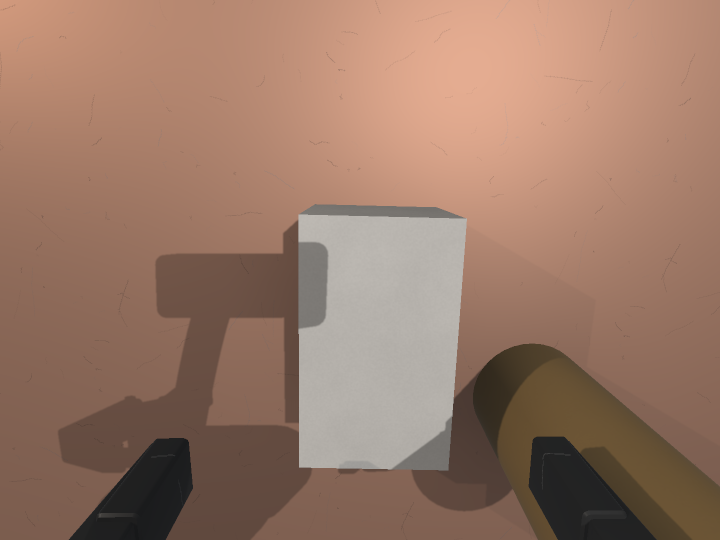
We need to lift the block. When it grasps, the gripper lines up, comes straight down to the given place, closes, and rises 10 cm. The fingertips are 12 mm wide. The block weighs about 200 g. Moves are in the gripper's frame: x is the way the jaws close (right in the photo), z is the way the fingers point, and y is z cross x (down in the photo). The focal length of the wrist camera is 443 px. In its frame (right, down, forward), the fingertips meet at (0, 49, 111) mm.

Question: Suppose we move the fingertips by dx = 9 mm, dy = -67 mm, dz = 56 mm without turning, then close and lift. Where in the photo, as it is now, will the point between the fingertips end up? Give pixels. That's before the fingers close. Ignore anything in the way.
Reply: (384, 187)

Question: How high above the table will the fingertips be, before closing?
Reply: 31 mm

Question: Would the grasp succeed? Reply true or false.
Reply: false
